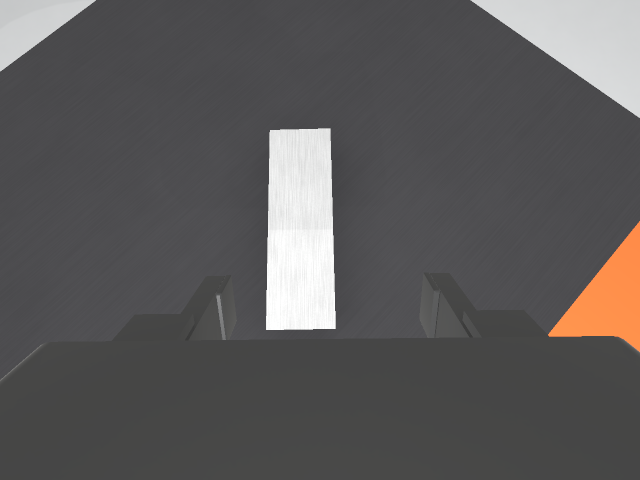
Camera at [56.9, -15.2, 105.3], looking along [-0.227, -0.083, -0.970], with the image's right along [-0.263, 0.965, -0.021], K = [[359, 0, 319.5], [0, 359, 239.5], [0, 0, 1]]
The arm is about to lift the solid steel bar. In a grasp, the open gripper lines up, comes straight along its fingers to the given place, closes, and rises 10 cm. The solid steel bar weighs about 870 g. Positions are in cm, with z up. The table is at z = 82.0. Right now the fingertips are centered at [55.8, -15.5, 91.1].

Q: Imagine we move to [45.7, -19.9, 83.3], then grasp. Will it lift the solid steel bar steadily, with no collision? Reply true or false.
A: false
